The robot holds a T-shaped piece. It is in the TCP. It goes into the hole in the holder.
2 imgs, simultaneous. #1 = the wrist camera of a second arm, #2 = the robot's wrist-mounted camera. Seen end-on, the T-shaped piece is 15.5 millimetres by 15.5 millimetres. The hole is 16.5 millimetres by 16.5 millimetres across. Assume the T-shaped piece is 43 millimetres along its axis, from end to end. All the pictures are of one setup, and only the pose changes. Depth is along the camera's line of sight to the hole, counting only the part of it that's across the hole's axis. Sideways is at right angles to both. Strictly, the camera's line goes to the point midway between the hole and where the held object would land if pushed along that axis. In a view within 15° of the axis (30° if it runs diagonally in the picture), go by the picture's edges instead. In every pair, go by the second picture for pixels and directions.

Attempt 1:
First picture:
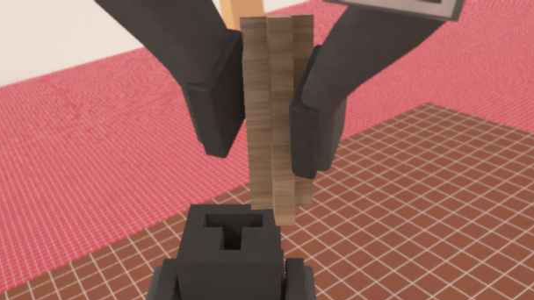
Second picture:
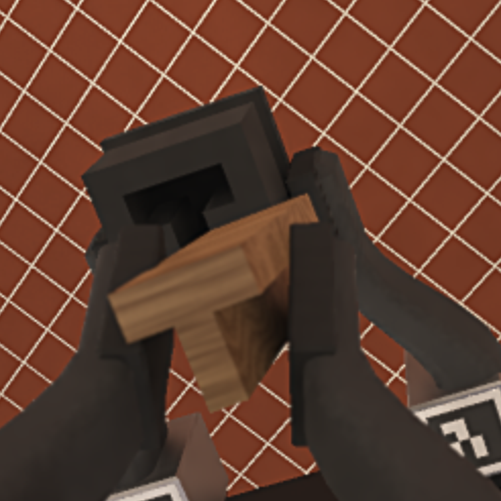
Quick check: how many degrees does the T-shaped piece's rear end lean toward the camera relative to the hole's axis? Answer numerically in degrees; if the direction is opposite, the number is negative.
6
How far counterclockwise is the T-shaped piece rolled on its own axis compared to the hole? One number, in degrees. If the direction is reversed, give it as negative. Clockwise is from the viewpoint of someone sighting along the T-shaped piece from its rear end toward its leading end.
4
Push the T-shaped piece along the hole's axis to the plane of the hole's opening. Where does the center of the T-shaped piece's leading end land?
[284, 238]

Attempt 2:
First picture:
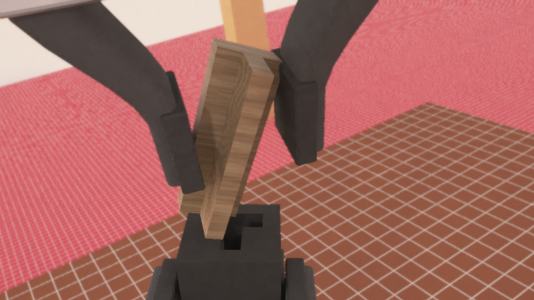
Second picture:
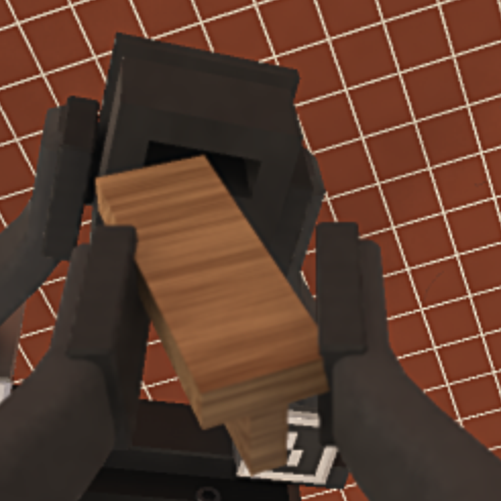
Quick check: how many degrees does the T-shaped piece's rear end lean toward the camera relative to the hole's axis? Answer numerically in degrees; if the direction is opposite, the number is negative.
-5
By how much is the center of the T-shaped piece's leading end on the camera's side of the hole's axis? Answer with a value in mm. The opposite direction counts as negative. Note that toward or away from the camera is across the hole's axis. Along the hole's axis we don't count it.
1
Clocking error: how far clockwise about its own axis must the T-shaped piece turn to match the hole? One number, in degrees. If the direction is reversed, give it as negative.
15
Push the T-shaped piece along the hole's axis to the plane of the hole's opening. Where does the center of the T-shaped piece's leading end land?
[153, 197]
